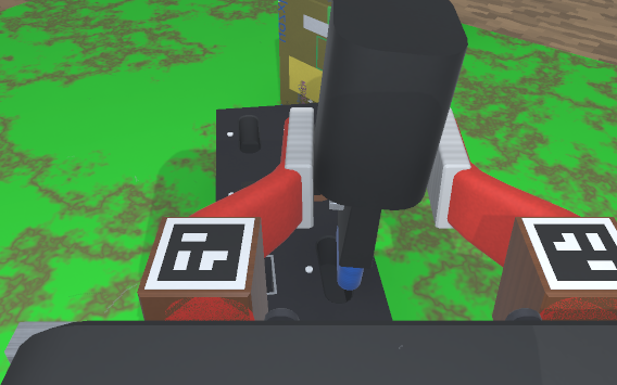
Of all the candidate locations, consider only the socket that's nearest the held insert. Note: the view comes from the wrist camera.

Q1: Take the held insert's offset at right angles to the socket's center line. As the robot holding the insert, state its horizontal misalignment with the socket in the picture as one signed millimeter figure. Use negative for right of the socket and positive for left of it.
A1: -3.6 mm

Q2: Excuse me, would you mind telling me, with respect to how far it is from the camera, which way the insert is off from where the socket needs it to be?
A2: Too far from the camera

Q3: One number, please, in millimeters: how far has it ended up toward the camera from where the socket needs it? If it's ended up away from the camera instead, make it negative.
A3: -2.9 mm

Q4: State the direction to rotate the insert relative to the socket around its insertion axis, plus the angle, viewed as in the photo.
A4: counterclockwise, 9°

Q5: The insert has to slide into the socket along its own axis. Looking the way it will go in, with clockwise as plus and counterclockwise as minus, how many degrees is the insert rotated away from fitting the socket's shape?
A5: +9°

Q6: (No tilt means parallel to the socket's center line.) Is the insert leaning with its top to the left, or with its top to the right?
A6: Top to the right
